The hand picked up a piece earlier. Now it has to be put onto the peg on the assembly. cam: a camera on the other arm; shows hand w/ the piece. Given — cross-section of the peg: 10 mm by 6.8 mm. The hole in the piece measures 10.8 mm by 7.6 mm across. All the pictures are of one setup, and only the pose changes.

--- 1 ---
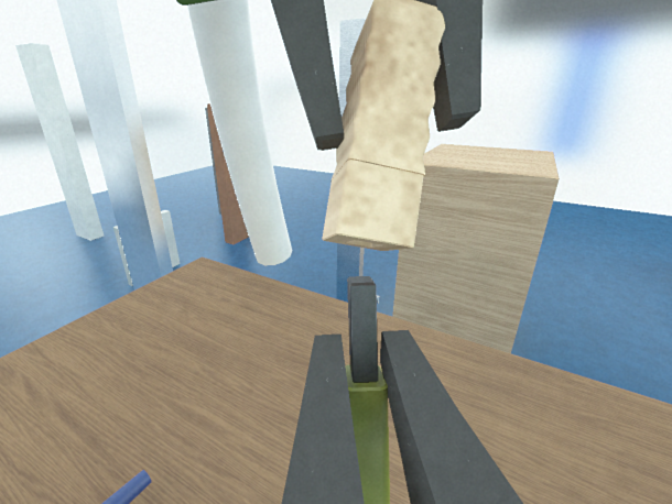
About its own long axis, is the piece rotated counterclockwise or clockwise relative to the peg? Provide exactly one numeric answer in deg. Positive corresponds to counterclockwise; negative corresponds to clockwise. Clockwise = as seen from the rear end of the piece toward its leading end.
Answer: 9

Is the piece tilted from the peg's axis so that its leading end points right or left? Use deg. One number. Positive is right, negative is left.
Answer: -10

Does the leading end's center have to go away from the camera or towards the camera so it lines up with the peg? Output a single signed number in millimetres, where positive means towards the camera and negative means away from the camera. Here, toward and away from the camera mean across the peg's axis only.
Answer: -4.1
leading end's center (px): (363, 243)
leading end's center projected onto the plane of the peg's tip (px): (364, 282)

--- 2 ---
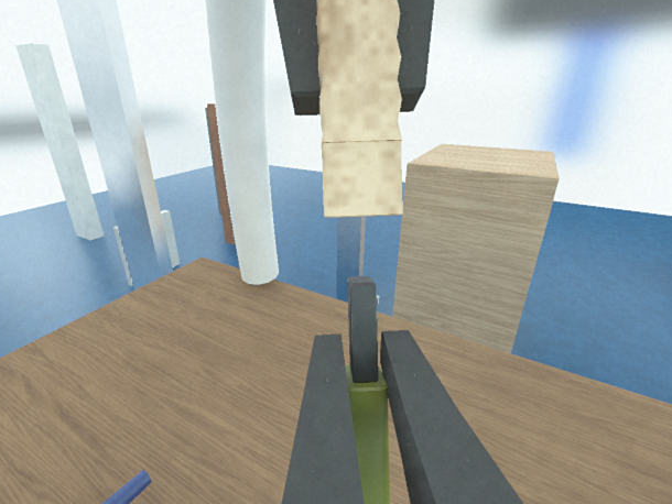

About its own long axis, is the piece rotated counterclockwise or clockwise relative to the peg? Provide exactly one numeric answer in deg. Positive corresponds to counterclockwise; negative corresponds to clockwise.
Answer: 0

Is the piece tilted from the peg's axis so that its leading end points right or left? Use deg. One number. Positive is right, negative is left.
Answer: 0

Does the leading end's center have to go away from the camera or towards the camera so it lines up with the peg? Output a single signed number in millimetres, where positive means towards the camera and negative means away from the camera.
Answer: 0.0
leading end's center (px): (359, 216)
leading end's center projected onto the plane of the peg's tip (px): (360, 279)

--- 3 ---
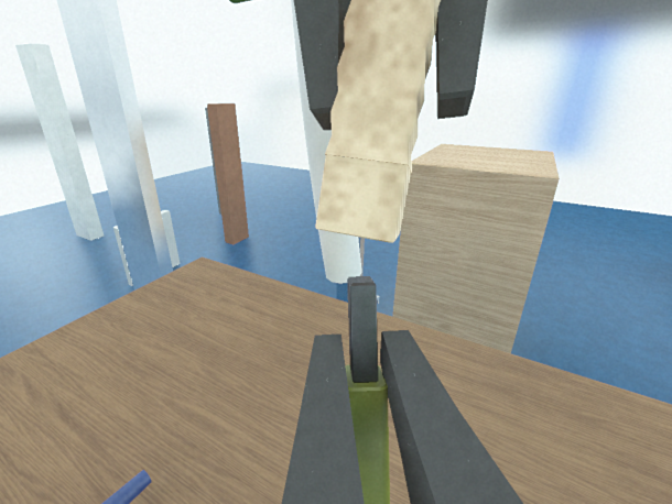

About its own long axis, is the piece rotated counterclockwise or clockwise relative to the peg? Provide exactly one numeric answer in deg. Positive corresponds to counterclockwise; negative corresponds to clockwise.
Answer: -16

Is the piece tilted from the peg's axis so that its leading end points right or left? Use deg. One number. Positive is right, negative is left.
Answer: -11

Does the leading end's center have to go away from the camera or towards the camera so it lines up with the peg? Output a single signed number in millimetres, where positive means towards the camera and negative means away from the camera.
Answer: -3.1
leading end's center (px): (360, 231)
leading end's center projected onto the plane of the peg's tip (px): (362, 281)

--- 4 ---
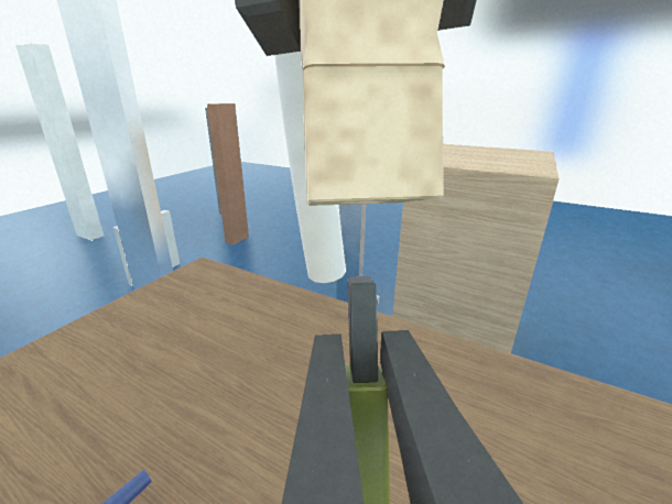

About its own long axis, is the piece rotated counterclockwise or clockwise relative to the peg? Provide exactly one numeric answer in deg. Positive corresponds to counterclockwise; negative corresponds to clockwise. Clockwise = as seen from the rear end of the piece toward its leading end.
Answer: 4

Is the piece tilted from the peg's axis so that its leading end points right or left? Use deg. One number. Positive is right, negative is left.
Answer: 0

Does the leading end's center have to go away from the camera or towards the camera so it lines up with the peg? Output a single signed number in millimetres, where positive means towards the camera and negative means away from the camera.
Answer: -34.4
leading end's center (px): (364, 202)
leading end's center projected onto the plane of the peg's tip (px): (367, 318)

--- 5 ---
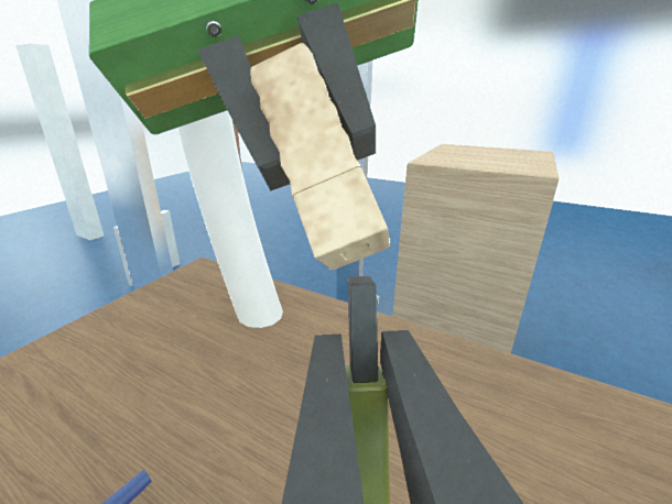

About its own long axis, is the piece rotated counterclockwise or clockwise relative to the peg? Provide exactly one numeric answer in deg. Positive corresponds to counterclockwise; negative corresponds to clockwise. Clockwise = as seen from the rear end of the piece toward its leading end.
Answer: -9

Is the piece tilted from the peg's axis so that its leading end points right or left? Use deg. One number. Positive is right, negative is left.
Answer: 20

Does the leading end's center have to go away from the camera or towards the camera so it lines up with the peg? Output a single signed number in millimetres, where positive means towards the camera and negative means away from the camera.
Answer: -1.3
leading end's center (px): (356, 252)
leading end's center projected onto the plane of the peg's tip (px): (357, 280)

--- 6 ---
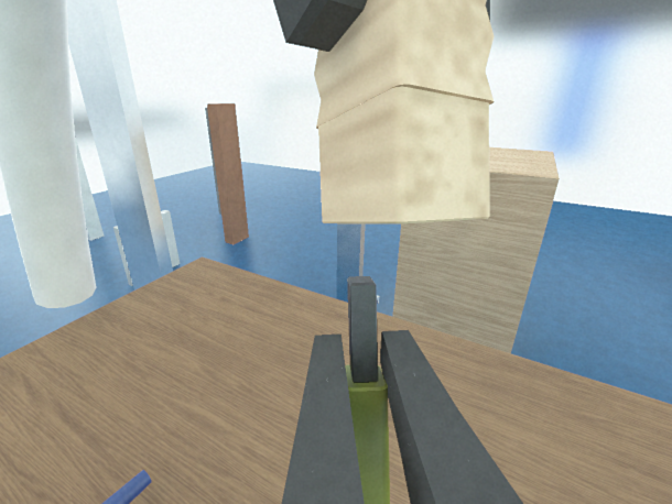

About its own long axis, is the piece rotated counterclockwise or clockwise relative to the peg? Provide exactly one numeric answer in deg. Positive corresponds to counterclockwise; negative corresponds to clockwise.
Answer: 29

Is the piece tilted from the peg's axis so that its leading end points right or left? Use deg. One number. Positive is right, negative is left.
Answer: 0

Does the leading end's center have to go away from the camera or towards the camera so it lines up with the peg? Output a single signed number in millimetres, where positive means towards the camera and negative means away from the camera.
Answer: -32.6
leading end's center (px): (399, 221)
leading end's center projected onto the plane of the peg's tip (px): (400, 316)

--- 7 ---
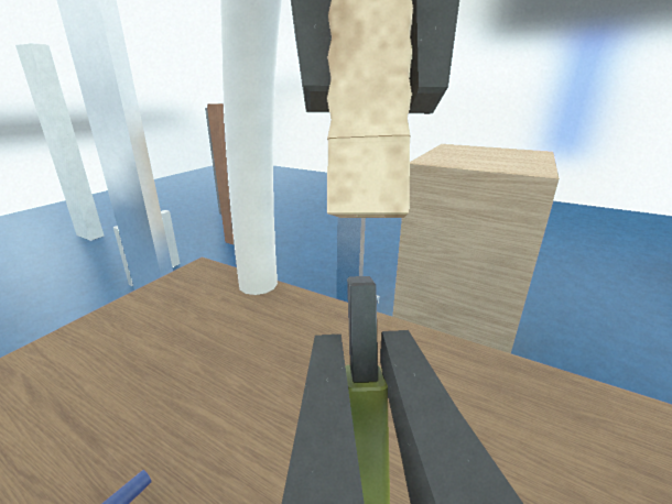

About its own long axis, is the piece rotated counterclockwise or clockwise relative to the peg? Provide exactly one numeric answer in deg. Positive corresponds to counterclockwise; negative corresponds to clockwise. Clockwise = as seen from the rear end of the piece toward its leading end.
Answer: -11

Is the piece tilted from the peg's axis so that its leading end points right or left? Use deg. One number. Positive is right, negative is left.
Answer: -2

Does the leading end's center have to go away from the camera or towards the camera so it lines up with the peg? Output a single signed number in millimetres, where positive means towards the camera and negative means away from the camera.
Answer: -2.9
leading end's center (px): (369, 216)
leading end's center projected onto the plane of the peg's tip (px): (371, 281)

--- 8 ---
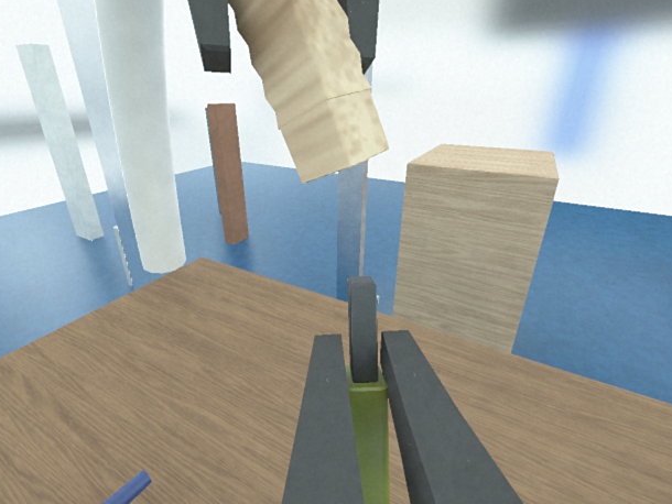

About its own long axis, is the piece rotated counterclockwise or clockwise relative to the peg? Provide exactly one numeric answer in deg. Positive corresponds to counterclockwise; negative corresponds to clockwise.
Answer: 43

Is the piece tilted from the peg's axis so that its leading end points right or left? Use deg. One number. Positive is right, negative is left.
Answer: 19

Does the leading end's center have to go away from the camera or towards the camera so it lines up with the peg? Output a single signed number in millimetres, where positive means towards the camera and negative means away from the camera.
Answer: 11.0
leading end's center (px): (345, 166)
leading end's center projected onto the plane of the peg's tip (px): (348, 272)
